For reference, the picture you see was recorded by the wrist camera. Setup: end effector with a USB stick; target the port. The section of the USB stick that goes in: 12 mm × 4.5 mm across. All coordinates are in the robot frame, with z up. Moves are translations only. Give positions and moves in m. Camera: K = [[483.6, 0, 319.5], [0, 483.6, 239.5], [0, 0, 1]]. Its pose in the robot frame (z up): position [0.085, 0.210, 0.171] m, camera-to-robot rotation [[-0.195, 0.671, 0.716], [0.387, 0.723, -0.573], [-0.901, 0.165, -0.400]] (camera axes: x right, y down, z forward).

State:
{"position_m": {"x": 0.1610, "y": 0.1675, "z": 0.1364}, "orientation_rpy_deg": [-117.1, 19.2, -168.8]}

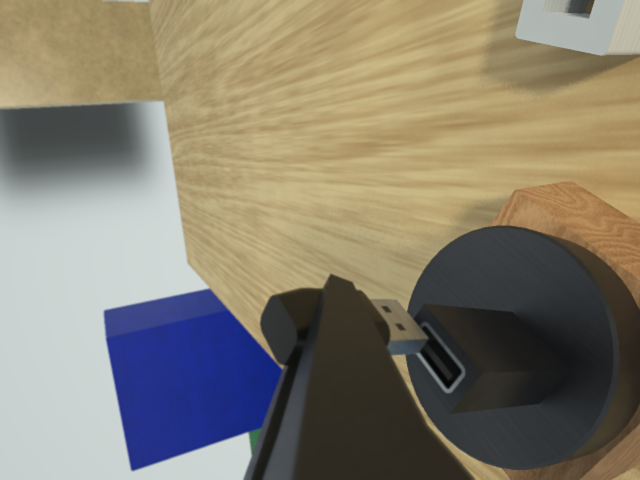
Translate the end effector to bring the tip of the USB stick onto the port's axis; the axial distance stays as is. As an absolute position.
{"x": 0.1593, "y": 0.1761, "z": 0.1364}
